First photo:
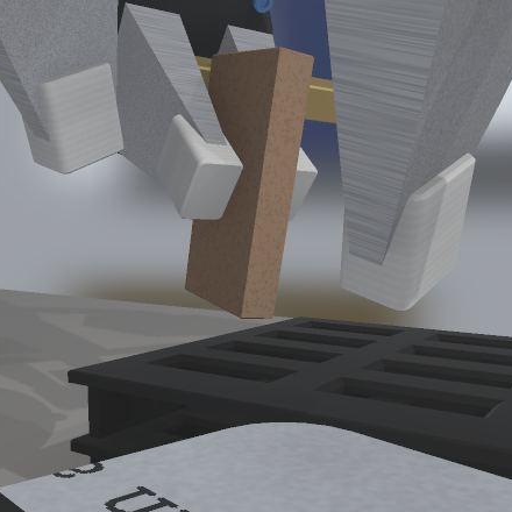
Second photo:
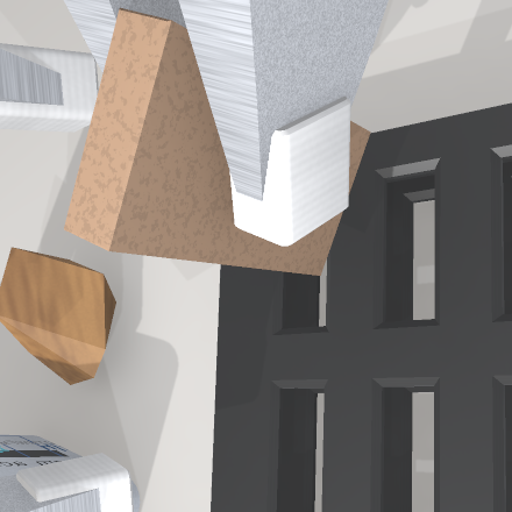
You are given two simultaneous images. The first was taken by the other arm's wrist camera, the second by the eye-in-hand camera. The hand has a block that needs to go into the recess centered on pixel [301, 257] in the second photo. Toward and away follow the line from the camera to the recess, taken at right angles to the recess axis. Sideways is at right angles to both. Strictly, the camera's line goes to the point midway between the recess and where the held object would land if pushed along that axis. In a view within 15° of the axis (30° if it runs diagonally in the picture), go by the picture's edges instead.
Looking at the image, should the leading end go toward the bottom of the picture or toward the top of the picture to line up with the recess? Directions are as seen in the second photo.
down
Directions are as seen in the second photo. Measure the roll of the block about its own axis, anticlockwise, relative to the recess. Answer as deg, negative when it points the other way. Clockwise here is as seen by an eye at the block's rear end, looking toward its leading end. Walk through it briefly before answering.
Across its leading end, its midline runs from (303, 268) to (351, 126)
Matched to the recess, that would run from (330, 272) to (323, 125)
So it's rolled about 25° clockwise
Final answer: -25
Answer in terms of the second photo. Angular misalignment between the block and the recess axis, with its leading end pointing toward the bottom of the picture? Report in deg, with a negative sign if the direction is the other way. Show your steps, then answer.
Leading end at (326, 199)
50 mm back along its center line: (136, 138)
If it were straight, that would be at (138, 74)
The difference has a component of 57.4 px toward the bottom of the picture
At about 8.33 px/mm, that's 57.4 / 8.33 = 6.9 mm
Its rear end leans asin(6.9 / 50) = 8° that way, so its leading end points toward the top of the picture
Final answer: -8
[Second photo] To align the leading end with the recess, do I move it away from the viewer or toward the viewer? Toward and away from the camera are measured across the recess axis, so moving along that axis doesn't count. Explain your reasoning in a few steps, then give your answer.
The second photo: leading end at (326, 199), recess at (301, 257)
The first photo: leading end at (226, 303), recess at (220, 366)
Let g be the gap along the axis, d the offset away from the second photo's camera, and s the offset downward in the second photo
s ≈ -12.1 mm
In the second photo it looks 0.4 mm out along the axis: 0.55 g + 0.84 d + 0.06 s = 0.4
In the first photo it looks 14.8 mm out along the axis: 0.98 g - 0.08 d - 0.2 s = 14.8
Solving: g = 12.1 mm, d = -6.6 mm
Final answer: away
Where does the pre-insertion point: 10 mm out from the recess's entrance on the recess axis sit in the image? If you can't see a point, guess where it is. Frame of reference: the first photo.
(220, 321)
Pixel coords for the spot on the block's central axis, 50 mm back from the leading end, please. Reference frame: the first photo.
(257, 75)
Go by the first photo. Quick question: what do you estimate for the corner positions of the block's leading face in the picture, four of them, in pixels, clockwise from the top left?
(184, 289), (213, 290), (272, 318), (240, 319)
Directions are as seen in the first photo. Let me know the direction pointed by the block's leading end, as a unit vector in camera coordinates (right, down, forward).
[-0.15, 0.95, 0.27]
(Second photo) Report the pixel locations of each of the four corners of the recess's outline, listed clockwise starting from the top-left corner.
(282, 193), (325, 186), (322, 324), (278, 327)
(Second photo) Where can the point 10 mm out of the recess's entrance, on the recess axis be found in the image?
(276, 245)
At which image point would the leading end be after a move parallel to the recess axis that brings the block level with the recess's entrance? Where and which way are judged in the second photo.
(355, 218)
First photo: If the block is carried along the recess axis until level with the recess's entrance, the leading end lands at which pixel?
(225, 354)
